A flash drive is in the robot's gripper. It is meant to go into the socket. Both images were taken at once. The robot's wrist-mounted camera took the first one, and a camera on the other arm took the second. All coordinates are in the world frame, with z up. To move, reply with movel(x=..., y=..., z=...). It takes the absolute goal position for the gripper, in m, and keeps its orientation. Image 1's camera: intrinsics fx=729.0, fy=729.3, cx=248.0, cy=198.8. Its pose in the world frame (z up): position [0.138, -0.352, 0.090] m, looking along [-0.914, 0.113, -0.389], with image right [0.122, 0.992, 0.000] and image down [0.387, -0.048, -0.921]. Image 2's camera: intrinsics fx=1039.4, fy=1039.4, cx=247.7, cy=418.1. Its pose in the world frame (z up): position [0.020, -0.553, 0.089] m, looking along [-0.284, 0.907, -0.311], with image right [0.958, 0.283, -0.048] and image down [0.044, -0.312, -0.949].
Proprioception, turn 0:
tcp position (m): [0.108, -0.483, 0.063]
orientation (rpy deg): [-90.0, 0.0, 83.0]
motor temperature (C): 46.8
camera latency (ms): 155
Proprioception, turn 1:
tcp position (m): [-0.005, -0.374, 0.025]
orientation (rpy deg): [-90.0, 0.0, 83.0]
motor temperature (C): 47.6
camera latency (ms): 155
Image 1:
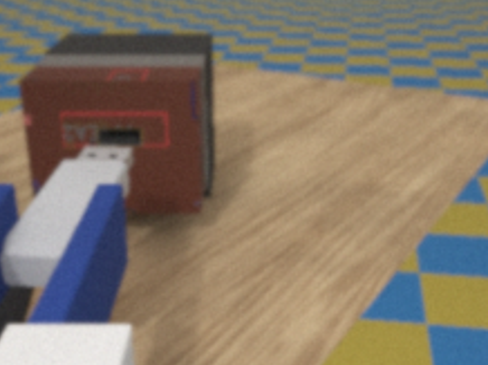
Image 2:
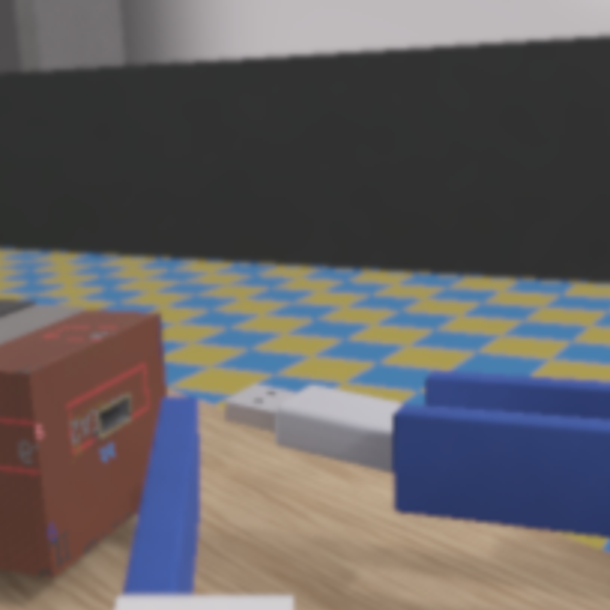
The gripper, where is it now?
[-0.005, -0.374, 0.025]
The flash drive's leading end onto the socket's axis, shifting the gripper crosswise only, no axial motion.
movel(x=-0.005, y=-0.376, z=0.021)
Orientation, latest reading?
[-90.0, 0.0, 83.0]
